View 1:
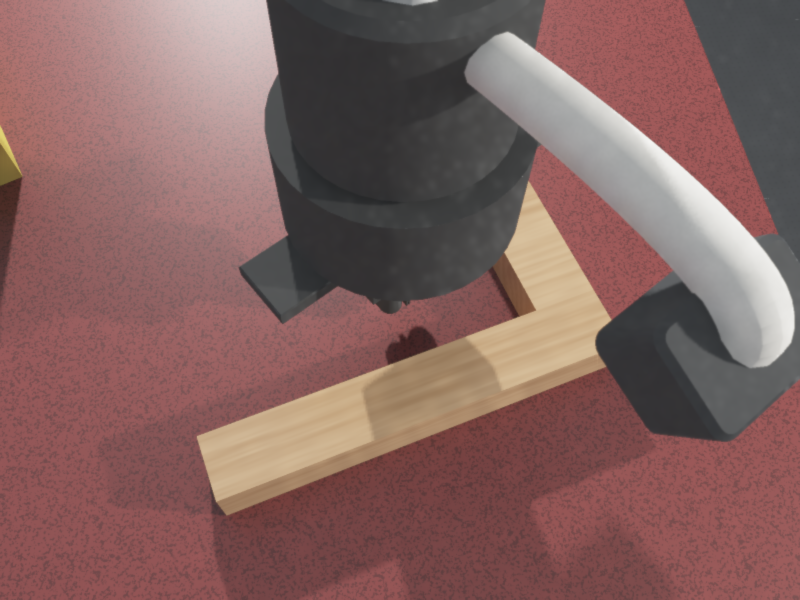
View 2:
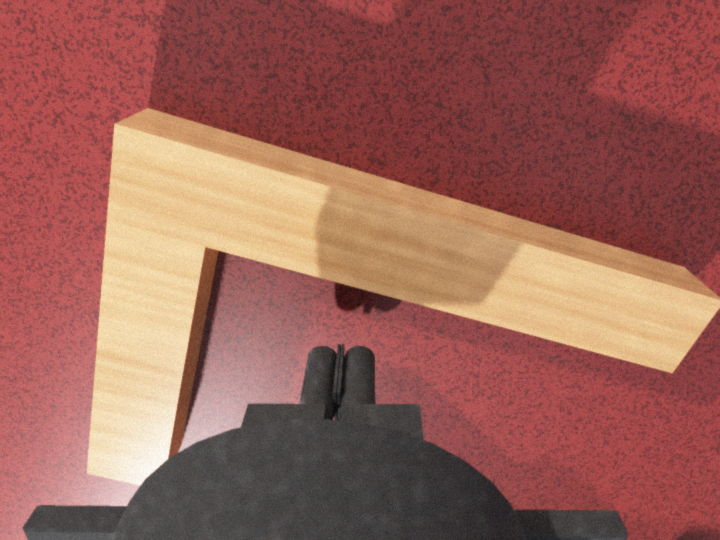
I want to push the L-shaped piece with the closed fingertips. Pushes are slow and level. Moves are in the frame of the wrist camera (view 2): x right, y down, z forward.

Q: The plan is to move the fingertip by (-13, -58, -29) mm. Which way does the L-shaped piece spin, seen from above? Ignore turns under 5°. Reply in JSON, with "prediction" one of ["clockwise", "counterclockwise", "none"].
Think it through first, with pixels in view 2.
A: The push goes from (341, 360) to (289, 156).
In view 2, it goes mostly up.
The center of mass is at (312, 289).
The push's line passes right of the center of mass.
Pushing up, right of the center of mass, turns it counterclockwise.
Answer: {"prediction": "counterclockwise"}
